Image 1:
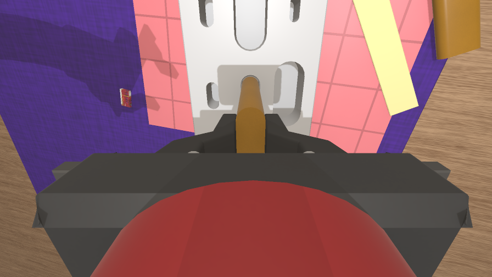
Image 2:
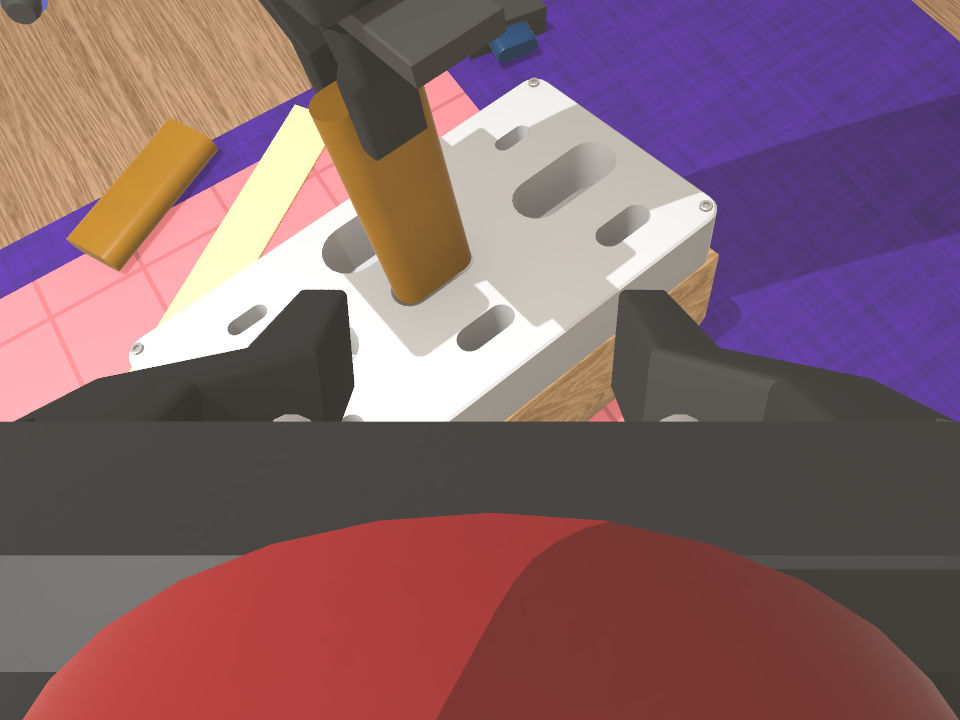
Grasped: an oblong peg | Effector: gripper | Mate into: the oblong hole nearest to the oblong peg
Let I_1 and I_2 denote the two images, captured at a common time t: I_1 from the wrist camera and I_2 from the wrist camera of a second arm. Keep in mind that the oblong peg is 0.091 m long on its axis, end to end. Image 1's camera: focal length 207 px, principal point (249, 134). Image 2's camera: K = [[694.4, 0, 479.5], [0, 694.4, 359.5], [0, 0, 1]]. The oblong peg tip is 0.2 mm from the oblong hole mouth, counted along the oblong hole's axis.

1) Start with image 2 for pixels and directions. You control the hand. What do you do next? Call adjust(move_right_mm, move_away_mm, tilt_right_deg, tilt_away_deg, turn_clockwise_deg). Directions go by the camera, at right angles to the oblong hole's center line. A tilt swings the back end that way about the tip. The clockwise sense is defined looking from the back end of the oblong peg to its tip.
adjust(0.0, 0.1, 0, 0, 0)

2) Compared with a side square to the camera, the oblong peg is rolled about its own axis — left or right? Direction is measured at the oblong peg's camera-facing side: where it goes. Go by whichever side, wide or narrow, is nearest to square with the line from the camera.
Right

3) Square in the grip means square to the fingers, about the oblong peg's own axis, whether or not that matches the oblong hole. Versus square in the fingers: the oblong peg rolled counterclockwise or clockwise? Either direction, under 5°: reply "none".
none
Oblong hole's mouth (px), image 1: (250, 96)
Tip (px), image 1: (250, 96)
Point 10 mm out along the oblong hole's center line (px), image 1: (250, 98)
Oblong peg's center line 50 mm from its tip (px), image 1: (250, 113)
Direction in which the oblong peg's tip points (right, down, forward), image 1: [0.00, -0.42, 0.91]
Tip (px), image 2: (432, 272)
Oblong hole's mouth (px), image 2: (432, 273)
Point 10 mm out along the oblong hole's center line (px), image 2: (427, 257)
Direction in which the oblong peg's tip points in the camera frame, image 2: [0.16, 0.48, 0.86]
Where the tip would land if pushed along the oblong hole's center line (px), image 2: (433, 273)
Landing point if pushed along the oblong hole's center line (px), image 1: (250, 96)

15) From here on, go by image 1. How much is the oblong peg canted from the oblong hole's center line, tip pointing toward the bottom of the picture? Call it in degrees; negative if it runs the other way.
0
